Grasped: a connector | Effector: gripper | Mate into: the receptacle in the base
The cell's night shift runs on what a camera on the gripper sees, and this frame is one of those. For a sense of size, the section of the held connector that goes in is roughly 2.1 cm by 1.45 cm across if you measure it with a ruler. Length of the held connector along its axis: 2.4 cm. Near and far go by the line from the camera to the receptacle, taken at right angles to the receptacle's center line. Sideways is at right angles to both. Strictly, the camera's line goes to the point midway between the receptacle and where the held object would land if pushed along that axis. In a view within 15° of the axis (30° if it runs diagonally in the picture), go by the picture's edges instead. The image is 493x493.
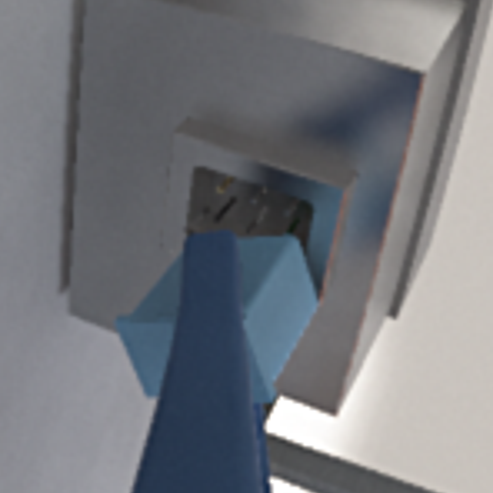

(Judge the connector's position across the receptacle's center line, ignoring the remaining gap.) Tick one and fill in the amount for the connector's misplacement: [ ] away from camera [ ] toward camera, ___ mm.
Away from camera, 6.9 mm
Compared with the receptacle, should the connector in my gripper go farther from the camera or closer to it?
It should go closer to the camera.
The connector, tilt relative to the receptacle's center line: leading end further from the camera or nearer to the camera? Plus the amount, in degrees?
3° nearer
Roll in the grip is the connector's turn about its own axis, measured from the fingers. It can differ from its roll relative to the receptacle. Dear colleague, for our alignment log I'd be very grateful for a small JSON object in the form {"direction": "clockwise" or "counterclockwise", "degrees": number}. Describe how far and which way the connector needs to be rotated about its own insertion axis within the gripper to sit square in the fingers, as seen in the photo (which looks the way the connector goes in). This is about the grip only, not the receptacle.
{"direction": "clockwise", "degrees": 9}
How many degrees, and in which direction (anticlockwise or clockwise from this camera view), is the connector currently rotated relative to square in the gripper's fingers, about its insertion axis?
9°, anticlockwise
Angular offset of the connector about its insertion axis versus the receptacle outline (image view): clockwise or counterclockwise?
counterclockwise
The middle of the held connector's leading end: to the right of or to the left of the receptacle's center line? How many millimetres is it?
5.9 mm right
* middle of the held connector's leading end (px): [252, 273]
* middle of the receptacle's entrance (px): [247, 221]
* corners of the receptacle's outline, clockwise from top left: [193, 163], [315, 203], [300, 278], [184, 237]
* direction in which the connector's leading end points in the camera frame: [0.43, -0.45, 0.78]
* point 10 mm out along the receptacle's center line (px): [223, 251]
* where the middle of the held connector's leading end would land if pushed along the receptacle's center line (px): [256, 268]
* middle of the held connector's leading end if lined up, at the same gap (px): [243, 226]
